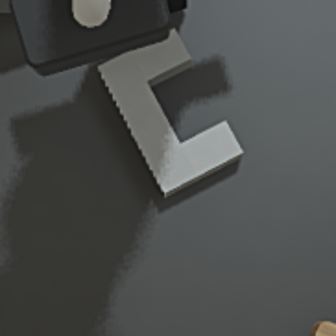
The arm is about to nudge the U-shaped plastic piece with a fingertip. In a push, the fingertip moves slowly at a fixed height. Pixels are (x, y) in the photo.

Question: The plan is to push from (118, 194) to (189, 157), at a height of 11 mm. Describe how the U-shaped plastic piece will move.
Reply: It slides, and turns counterclockwise by about 35° (seen from above).
